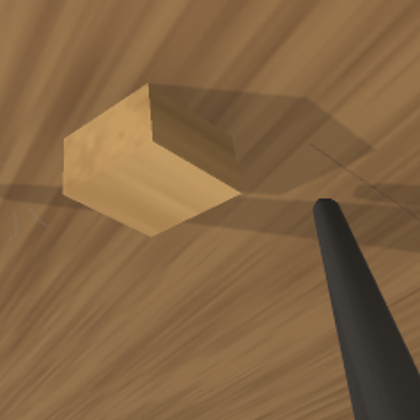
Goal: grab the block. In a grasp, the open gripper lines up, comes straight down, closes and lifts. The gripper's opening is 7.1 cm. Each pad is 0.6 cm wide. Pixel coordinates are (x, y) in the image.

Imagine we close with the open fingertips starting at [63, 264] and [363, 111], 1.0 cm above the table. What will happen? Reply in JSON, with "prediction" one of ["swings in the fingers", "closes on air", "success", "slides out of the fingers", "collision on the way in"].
{"prediction": "success"}
